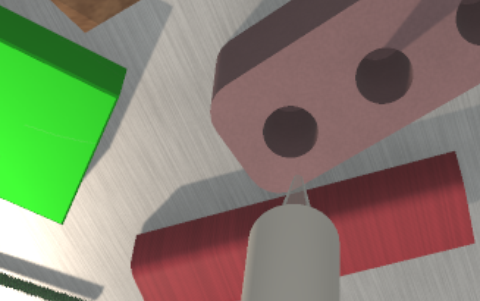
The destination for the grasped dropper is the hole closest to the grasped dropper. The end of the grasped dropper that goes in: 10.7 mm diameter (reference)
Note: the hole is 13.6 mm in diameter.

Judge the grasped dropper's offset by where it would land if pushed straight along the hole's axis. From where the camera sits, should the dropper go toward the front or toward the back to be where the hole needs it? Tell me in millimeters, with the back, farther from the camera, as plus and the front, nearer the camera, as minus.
-1.8 mm

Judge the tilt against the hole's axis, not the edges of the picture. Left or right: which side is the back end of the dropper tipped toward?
Left

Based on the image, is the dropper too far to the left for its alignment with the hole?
No

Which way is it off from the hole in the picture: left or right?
Right

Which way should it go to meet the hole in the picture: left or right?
Left
